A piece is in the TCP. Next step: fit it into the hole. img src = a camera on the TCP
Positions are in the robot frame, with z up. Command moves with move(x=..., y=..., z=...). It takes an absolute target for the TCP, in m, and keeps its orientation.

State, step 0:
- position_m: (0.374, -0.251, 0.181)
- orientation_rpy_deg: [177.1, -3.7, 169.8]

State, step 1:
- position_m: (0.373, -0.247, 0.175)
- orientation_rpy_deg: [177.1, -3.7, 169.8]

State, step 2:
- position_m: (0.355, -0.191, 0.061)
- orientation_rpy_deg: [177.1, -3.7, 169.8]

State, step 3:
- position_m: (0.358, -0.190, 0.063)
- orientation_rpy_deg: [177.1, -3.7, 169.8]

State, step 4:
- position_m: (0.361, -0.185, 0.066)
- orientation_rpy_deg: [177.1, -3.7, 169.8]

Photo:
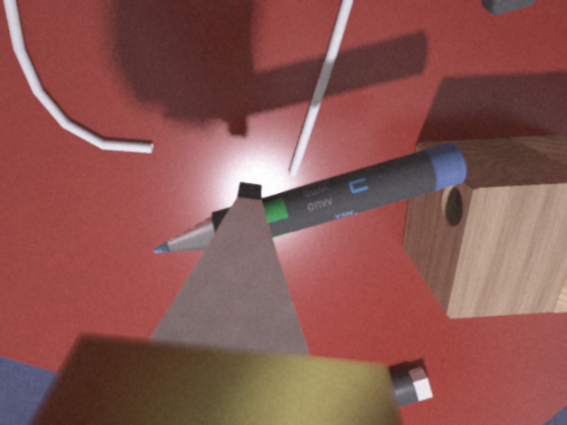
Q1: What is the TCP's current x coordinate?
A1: 0.361
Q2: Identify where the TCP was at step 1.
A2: (0.373, -0.247, 0.175)
